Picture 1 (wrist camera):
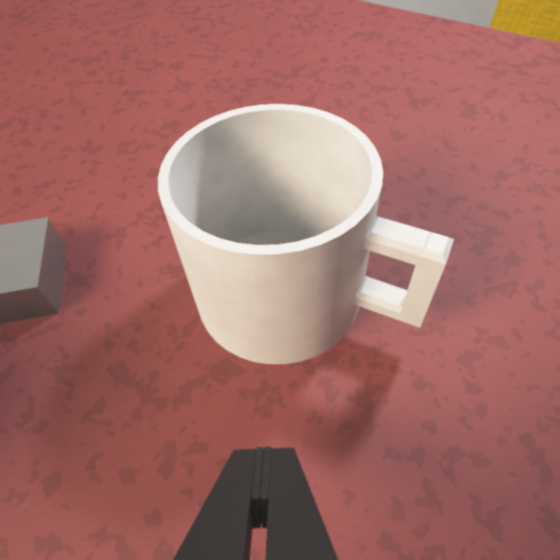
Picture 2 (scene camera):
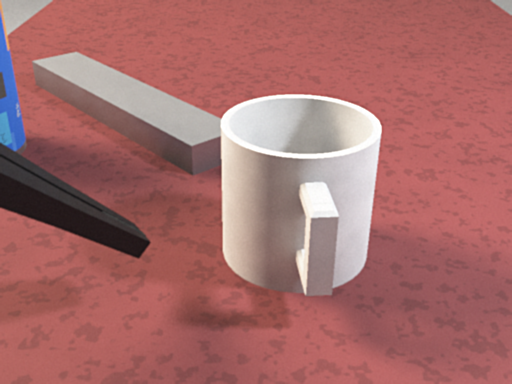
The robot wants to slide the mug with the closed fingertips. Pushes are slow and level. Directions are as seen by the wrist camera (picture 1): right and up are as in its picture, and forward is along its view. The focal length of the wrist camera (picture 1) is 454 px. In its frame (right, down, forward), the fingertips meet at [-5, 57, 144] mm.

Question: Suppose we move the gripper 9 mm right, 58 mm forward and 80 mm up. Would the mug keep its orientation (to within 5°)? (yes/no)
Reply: yes
